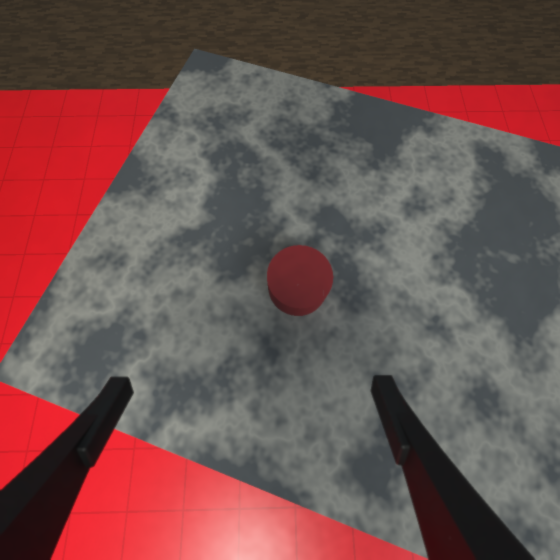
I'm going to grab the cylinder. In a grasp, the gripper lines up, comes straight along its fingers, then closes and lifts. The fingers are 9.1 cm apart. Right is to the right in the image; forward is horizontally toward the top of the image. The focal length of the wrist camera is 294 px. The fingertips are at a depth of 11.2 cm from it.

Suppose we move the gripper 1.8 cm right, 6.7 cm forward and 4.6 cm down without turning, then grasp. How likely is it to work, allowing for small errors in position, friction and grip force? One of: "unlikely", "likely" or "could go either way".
could go either way

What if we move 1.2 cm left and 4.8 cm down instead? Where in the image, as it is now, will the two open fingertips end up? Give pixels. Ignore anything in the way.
[152, 381] and [322, 380]

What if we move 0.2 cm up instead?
[129, 384] and [373, 383]
